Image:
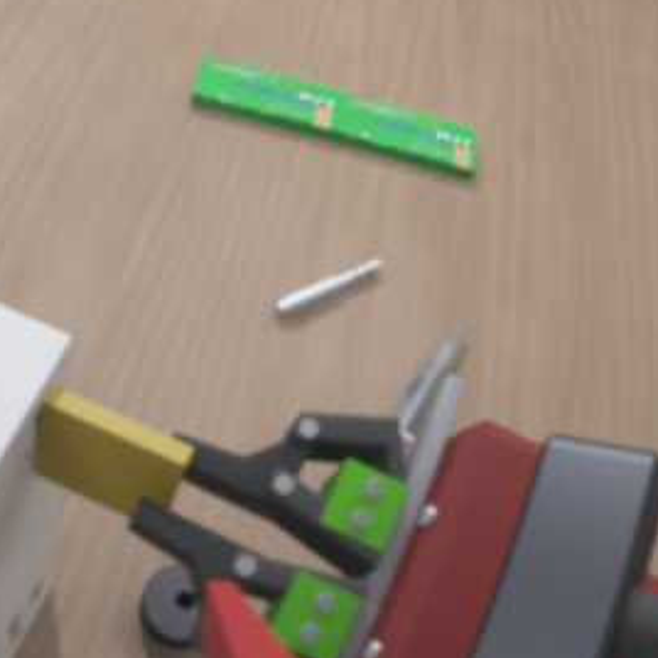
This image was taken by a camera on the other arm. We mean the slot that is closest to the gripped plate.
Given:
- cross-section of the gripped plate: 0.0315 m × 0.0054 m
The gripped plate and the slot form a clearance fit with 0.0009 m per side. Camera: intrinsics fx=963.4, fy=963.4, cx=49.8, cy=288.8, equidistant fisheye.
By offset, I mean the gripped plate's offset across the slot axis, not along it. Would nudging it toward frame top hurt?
Yes

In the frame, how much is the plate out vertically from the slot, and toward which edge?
1.1 mm, toward the top edge

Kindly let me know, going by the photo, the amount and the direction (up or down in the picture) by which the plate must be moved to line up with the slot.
Down, 1.1 mm
